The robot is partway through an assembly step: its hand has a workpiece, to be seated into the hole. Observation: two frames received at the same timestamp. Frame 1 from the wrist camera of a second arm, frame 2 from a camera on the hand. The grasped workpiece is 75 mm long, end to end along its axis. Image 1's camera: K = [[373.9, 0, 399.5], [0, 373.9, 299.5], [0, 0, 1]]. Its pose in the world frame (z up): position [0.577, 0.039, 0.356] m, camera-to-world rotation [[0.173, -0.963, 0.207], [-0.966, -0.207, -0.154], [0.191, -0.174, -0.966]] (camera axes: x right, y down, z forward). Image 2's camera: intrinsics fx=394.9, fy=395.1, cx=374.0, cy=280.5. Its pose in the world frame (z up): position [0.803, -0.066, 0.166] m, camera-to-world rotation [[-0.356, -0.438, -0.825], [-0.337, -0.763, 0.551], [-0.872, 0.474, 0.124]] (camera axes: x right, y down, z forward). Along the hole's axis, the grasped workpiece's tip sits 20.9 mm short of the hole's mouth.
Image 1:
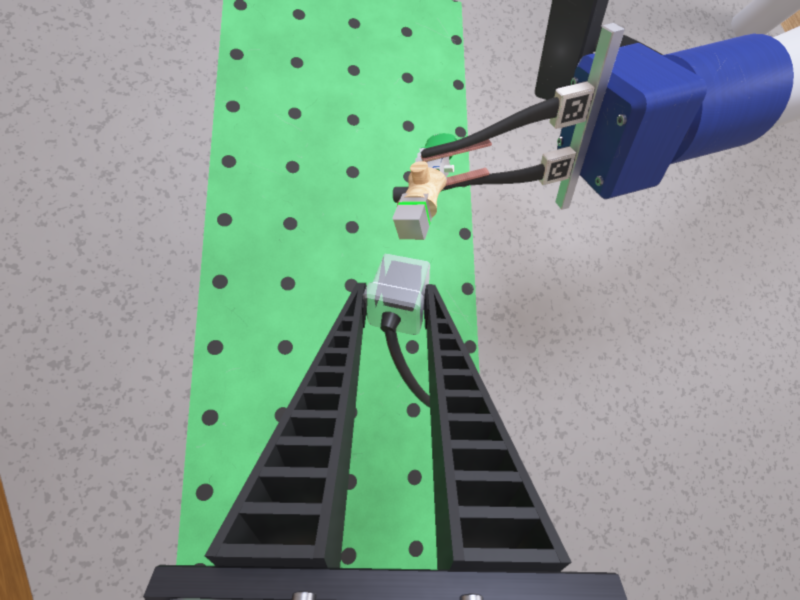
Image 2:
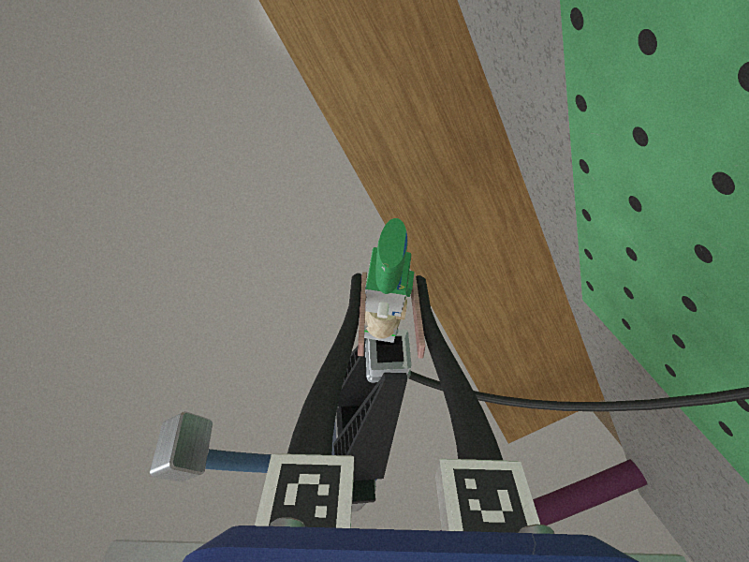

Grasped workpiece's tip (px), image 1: [408, 229]
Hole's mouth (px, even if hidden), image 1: [406, 272]
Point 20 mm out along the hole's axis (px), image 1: [418, 240]
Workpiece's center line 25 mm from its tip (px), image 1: [421, 195]
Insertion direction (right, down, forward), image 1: [-0.27, 0.79, -0.55]
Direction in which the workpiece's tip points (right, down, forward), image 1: [-0.27, 0.79, -0.55]
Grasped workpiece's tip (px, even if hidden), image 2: [380, 327]
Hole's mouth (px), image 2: [389, 349]
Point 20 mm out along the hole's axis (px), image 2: [392, 337]
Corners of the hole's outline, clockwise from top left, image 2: [375, 336], [401, 335], [404, 361], [377, 362]
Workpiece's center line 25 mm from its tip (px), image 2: [383, 306]
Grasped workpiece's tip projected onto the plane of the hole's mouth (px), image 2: [379, 340]
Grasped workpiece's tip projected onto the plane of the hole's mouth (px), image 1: [396, 263]
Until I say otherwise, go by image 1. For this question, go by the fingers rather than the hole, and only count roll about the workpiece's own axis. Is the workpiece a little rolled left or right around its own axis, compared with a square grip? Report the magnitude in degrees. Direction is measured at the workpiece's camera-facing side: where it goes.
7.0° left
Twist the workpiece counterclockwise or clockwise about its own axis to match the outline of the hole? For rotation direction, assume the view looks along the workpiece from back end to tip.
Counterclockwise
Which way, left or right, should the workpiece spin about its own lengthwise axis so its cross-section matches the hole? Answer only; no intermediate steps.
Right
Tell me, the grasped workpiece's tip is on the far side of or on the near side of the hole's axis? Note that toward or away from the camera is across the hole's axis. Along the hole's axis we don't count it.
Near side
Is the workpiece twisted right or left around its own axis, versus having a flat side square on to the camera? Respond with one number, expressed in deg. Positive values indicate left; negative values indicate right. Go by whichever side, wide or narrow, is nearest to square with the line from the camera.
27.6
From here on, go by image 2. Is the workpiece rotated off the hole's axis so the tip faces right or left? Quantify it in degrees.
0.0°
